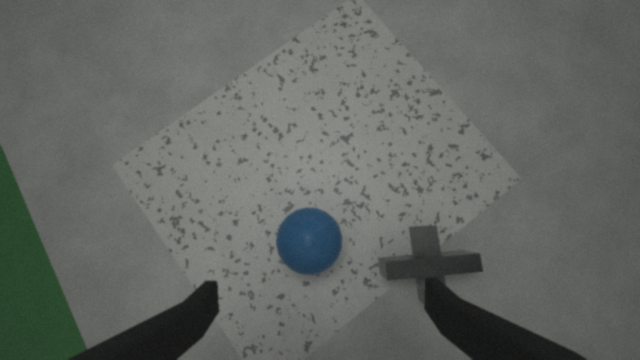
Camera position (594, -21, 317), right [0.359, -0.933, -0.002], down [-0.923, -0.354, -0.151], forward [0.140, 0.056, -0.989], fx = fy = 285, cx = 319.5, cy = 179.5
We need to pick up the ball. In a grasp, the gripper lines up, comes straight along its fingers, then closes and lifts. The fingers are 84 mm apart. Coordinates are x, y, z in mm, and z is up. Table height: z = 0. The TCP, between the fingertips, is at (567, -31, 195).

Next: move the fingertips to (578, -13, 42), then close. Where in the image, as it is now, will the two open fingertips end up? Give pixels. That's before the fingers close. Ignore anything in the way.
(262, 237) and (351, 236)

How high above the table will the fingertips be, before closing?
42 mm

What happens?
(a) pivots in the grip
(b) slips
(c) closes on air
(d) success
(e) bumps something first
d

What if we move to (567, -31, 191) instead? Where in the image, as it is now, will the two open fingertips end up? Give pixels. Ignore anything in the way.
(222, 294) and (420, 291)

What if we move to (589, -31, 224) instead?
(214, 253) and (477, 250)

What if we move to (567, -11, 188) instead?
(181, 275) and (374, 272)
